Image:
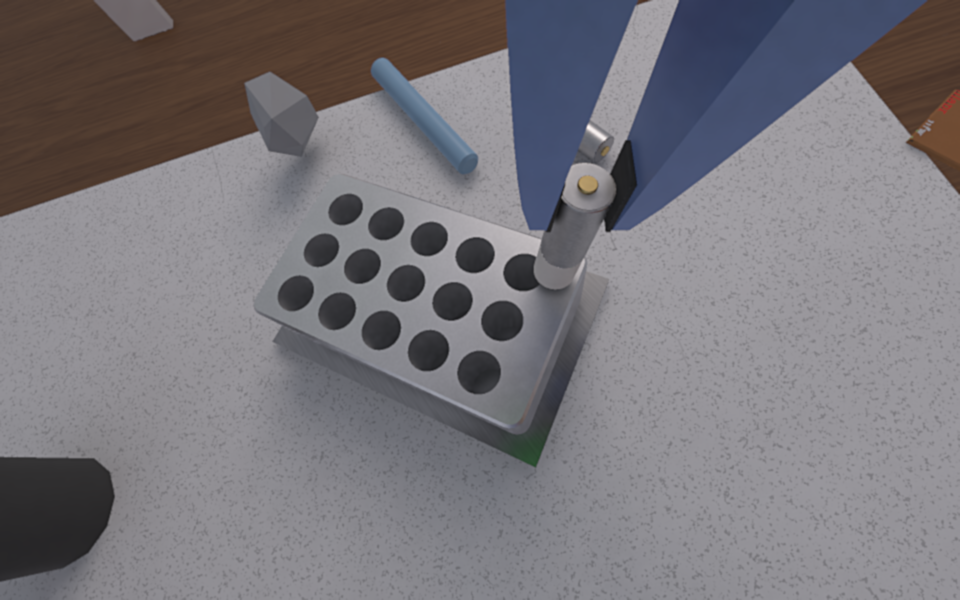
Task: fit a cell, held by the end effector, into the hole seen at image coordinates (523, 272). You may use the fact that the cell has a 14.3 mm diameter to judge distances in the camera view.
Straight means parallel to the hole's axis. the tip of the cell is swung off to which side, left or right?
left
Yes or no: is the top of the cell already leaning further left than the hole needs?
no
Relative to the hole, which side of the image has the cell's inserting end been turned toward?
Left
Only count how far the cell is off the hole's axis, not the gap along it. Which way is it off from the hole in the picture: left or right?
Right
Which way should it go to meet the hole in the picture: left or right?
Left
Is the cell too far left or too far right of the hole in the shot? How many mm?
Right, 10.6 mm
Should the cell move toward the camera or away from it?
away
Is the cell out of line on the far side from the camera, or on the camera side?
On the camera side, 1.5 mm.
